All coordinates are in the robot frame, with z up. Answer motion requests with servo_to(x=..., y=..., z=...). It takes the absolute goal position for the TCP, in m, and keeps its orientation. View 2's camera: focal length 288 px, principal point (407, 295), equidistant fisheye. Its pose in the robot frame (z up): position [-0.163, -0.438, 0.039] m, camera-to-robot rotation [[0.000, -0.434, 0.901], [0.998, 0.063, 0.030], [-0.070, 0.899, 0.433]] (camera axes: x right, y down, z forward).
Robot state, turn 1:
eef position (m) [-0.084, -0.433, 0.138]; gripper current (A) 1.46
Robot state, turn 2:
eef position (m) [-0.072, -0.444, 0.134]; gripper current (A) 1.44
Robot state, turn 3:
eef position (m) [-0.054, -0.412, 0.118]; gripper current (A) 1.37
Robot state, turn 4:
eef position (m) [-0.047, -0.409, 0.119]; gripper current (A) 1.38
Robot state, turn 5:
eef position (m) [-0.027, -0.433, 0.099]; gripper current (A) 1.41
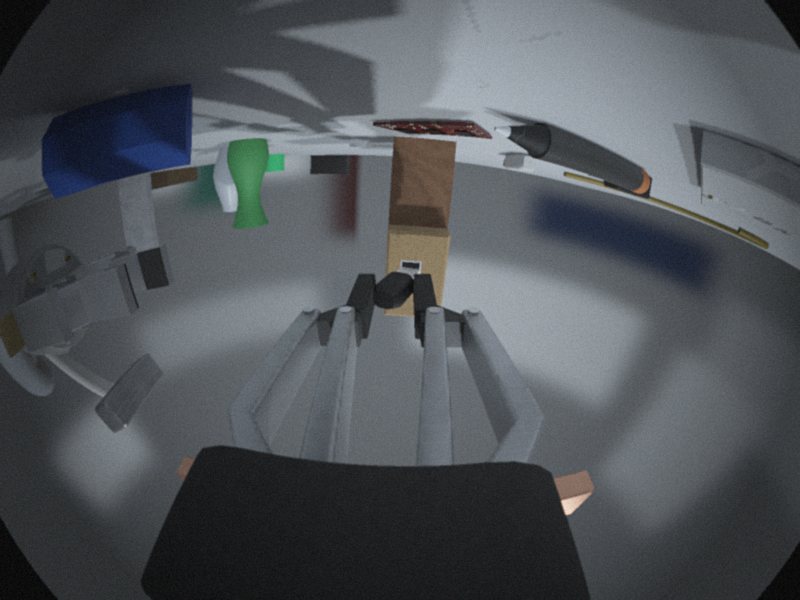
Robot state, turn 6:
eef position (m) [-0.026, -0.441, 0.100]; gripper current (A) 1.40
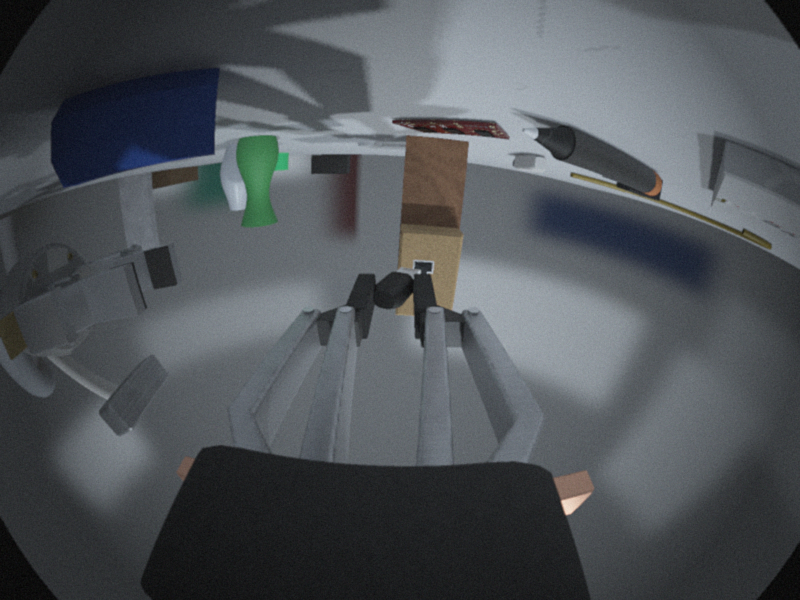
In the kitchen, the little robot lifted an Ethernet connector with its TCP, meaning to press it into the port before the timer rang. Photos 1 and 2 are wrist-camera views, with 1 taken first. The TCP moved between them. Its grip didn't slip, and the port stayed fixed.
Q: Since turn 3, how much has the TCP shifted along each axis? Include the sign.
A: [0.028, -0.029, -0.018]
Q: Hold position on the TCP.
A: servo_to(x=-0.026, y=-0.441, z=0.100)
